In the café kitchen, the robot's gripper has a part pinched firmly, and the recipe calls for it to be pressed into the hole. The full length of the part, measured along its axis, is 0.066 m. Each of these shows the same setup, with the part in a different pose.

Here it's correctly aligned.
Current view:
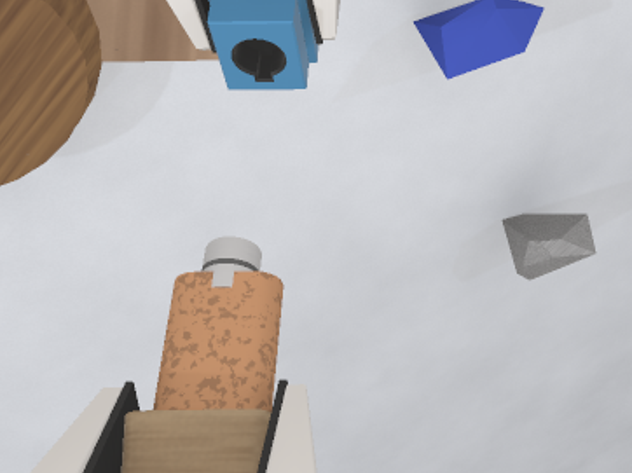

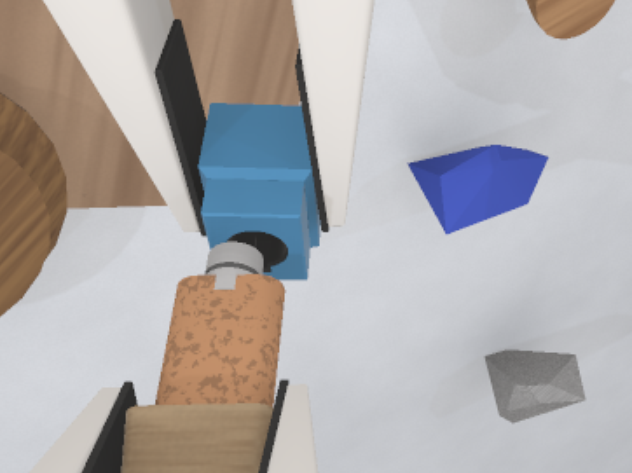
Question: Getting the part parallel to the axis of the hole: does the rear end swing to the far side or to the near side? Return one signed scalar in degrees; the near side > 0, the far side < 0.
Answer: 0.0
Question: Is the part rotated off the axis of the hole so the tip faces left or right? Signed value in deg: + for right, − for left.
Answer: 0.0
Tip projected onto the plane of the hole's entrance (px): (236, 254)

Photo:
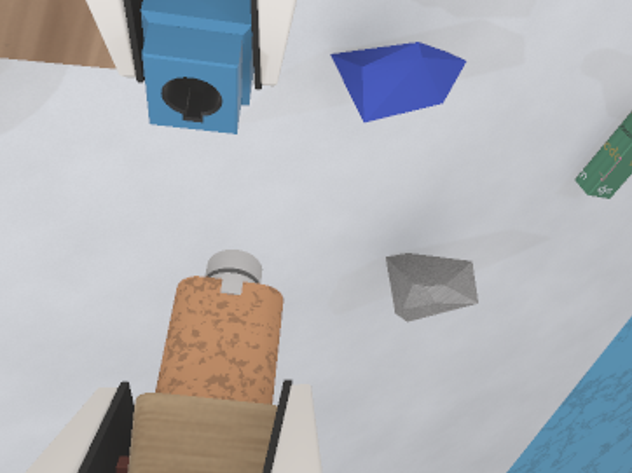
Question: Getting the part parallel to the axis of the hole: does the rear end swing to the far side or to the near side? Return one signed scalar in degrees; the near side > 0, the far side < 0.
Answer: -9.3
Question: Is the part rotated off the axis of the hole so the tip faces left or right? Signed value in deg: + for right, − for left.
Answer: 1.5
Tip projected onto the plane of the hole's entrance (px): (251, 138)
